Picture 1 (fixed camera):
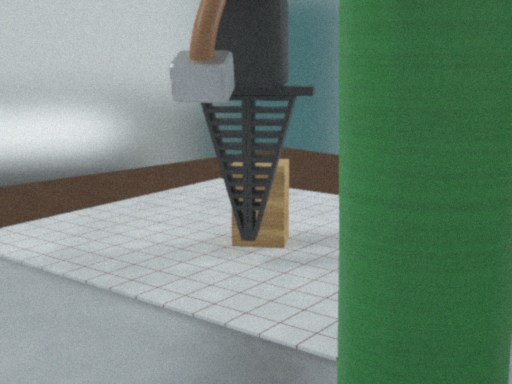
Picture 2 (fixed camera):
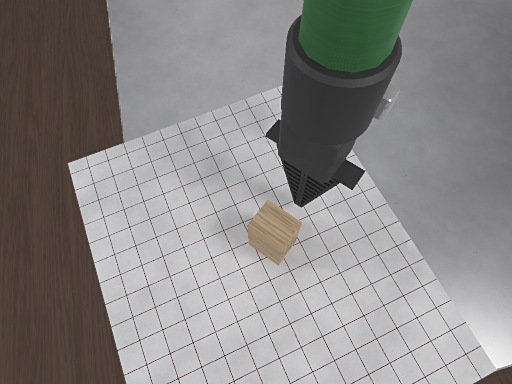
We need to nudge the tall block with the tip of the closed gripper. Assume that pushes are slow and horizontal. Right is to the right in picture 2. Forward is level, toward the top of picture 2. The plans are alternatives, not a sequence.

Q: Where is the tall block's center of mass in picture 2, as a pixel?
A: (273, 234)

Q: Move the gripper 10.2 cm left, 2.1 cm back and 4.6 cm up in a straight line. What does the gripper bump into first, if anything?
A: The tall block

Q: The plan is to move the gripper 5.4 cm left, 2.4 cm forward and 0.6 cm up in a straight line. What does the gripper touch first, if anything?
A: Nothing
